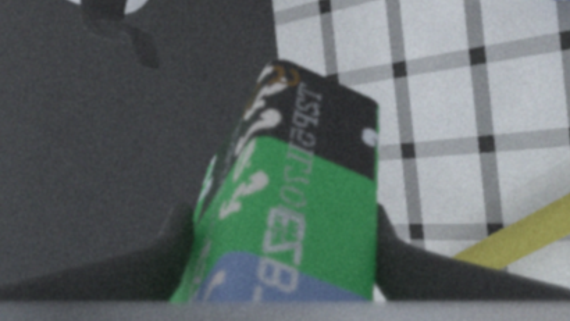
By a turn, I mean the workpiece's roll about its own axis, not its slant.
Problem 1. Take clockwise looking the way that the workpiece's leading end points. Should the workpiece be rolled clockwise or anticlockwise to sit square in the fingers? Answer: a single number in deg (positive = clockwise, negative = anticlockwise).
-24.6
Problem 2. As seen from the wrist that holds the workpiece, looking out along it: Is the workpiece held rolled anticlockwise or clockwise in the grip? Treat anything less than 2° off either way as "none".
clockwise
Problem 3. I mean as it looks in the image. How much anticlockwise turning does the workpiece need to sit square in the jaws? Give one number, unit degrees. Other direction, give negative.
24.6
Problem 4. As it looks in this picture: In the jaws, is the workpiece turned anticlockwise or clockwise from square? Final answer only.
clockwise
